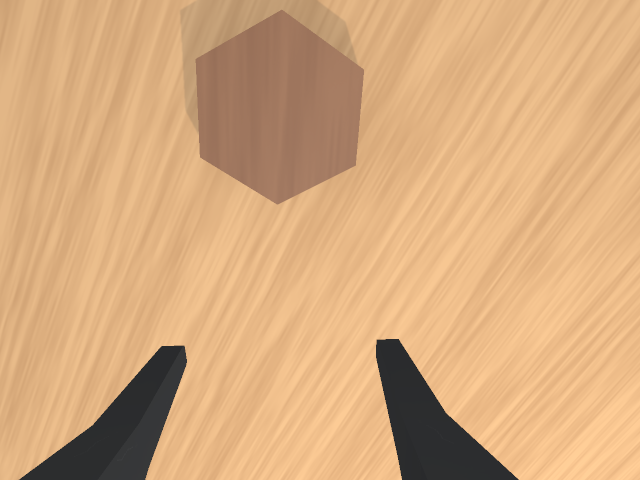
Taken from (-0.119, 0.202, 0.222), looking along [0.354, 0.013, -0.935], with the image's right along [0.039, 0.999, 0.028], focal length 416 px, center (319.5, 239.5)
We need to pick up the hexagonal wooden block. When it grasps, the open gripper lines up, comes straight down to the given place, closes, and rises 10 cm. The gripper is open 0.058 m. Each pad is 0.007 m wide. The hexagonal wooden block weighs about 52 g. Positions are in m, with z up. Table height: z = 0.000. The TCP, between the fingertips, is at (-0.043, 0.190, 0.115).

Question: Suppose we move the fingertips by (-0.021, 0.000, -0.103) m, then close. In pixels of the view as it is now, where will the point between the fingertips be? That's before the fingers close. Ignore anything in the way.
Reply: (290, 196)

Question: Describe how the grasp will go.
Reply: A finger catches its edge, and pushes it aside.

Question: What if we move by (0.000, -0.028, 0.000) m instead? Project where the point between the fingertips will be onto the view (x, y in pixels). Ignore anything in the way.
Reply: (189, 354)

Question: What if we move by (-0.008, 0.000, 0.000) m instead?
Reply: (279, 327)

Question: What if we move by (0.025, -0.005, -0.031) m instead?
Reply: (278, 355)

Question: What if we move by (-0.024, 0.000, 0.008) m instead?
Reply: (273, 294)

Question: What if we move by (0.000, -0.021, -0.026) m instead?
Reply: (228, 309)

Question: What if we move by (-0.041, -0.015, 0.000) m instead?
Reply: (214, 224)

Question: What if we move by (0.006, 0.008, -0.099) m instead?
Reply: (308, 247)
